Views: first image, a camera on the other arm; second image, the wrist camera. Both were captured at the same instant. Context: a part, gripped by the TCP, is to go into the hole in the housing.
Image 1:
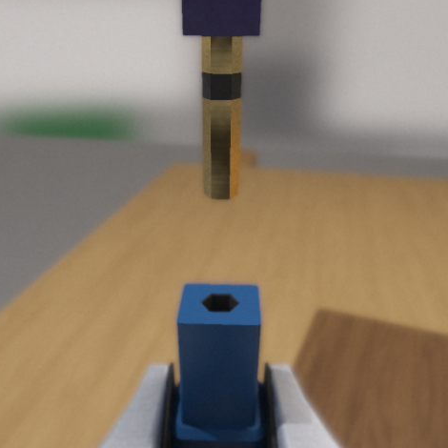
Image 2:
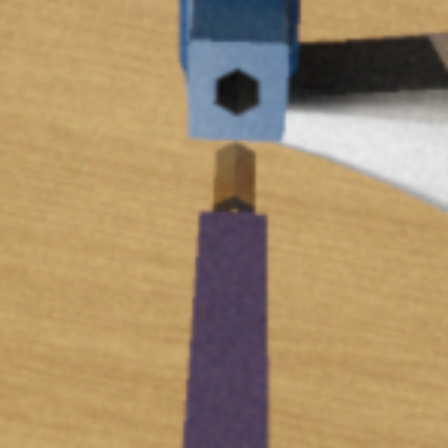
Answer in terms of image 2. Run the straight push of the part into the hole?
Yes. It's lined up and straight, so guide it straight in.
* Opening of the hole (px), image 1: (220, 302)
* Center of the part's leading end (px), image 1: (220, 194)
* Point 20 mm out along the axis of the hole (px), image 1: (221, 128)
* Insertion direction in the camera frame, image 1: [0.00, 0.87, 0.49]
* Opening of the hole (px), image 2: (237, 92)
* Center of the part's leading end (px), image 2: (235, 160)
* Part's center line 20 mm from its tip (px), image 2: (231, 289)
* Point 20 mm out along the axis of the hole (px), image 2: (233, 199)
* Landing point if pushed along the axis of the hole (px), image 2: (237, 92)
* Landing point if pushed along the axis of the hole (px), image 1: (220, 302)
